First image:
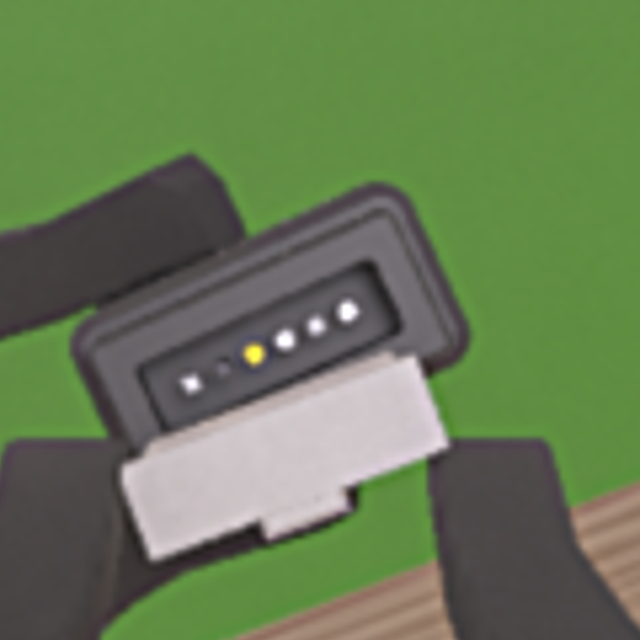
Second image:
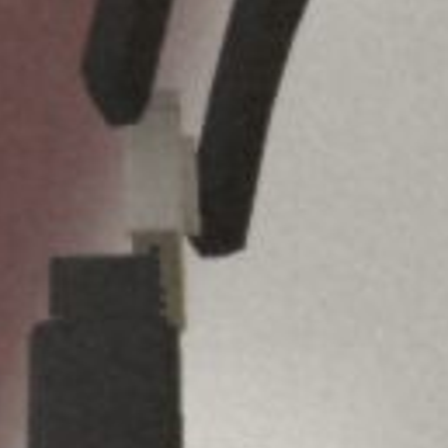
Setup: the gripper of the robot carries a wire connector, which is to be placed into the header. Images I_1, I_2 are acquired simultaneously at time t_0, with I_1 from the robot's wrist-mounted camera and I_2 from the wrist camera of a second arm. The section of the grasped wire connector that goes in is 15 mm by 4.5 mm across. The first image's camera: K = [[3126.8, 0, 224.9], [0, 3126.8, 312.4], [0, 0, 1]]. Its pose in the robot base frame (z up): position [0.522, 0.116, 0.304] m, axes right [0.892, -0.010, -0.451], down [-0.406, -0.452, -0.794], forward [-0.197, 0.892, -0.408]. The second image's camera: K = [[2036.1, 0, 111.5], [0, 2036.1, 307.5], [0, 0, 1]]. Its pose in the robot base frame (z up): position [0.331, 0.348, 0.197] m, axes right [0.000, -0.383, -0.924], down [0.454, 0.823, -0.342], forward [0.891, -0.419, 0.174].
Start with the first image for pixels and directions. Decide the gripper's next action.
Twist the wire connector 4.0 deg counterclockwise, as seen from its back end. Shift the wire connector 0.7 mm left and 4.7 mm up in the image. Then slide it straight in.

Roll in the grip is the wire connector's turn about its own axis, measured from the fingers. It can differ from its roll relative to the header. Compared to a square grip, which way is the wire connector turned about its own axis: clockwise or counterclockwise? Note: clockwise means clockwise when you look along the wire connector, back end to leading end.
counterclockwise

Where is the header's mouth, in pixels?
[269, 348]

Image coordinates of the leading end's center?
[282, 434]

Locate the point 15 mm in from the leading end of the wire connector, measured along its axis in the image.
[283, 457]

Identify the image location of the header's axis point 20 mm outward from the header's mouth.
[269, 369]

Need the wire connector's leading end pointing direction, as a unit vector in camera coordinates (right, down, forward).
[0.02, -0.04, 1.00]

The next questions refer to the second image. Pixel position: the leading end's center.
[158, 285]

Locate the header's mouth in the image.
[104, 321]

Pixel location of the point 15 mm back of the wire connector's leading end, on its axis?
[155, 153]

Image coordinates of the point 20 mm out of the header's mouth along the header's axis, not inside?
[104, 145]

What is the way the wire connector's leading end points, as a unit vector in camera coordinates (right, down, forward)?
[0.00, 0.80, -0.59]

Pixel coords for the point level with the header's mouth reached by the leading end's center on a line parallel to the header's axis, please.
[158, 312]

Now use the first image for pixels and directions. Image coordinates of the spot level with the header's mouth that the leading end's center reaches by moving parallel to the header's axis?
[282, 430]

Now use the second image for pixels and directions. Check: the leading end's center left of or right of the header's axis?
right

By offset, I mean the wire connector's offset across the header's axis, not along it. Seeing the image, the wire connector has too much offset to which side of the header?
The right
